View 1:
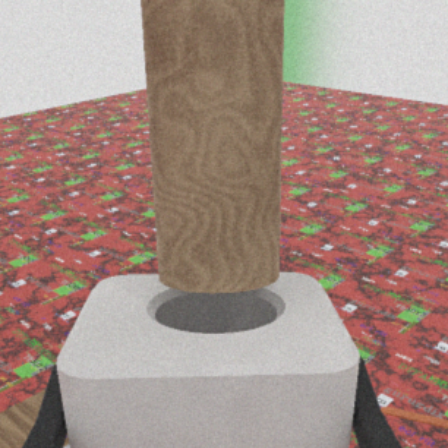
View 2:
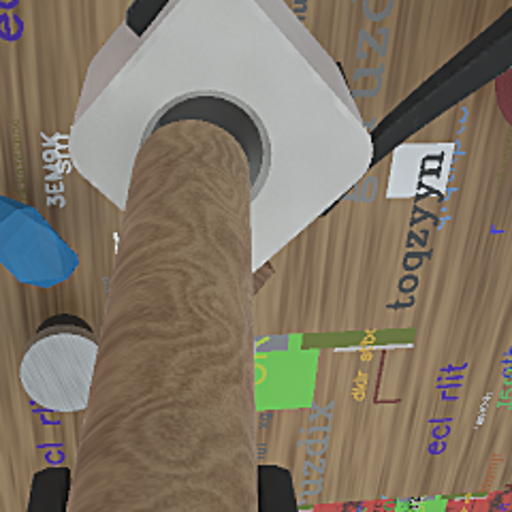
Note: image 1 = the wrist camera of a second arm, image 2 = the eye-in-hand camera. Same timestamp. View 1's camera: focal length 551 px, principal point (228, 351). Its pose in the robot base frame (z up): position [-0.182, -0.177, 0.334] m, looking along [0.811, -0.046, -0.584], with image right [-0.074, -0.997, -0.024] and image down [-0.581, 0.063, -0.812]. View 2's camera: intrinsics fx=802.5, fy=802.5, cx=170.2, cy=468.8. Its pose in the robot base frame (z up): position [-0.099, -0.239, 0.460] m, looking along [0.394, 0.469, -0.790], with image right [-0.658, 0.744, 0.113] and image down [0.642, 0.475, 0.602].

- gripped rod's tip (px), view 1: (219, 276)
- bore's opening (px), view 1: (216, 304)
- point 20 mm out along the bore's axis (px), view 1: (214, 214)
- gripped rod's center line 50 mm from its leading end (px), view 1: (213, 19)
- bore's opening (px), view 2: (204, 160)
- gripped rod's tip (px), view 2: (190, 178)
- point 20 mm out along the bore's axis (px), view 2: (206, 197)
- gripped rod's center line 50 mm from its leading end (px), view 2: (180, 305)
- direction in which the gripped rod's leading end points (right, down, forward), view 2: [0.06, -0.72, 0.69]
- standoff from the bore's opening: 5.3 mm
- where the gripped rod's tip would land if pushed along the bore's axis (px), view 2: (190, 169)
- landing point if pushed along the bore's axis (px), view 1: (219, 298)
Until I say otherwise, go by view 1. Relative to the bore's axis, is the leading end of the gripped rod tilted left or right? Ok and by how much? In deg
right, 0.6°
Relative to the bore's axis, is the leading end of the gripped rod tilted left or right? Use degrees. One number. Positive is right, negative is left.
0.6
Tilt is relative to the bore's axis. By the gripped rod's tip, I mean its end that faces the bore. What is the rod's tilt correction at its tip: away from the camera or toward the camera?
The tip needs 4.3° away from the camera.
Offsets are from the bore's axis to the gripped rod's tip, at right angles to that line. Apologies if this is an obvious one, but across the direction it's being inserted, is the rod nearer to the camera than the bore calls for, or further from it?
further
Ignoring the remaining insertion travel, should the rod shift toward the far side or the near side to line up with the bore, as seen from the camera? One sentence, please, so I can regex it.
It should shift toward the near side.
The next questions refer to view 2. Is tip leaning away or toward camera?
toward
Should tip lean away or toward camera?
away
